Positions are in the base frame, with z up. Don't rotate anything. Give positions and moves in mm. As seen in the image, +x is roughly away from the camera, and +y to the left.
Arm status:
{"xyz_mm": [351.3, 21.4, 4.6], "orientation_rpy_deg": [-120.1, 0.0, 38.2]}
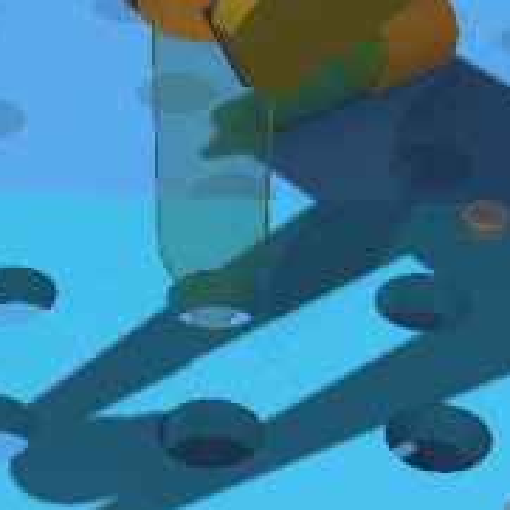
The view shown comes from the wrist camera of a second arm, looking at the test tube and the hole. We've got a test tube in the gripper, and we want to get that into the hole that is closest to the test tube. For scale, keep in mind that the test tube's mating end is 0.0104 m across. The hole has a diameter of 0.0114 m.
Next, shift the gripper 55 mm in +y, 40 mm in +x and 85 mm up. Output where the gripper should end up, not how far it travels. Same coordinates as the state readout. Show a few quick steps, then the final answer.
Now at [351.3, 21.4, 4.6]
Move by [40.0, 55.0, 85.0]
x: 351.3 + 40.0 = 391.3
y: 21.4 + 55.0 = 76.4
z: 4.6 + 85.0 = 89.6
=> [391.3, 76.4, 89.6]
